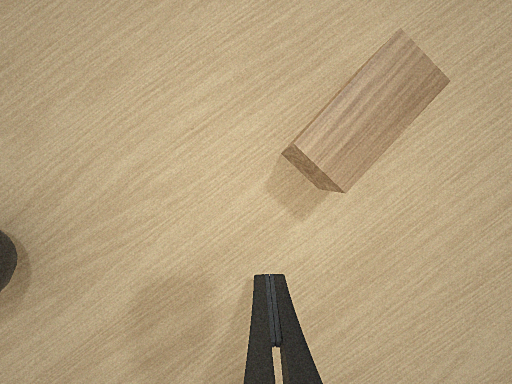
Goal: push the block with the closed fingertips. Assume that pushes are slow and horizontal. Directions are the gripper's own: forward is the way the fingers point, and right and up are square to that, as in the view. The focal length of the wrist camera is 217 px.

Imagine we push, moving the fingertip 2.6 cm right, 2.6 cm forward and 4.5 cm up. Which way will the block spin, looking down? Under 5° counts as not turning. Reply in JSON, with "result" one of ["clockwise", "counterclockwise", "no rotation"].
{"result": "no rotation"}
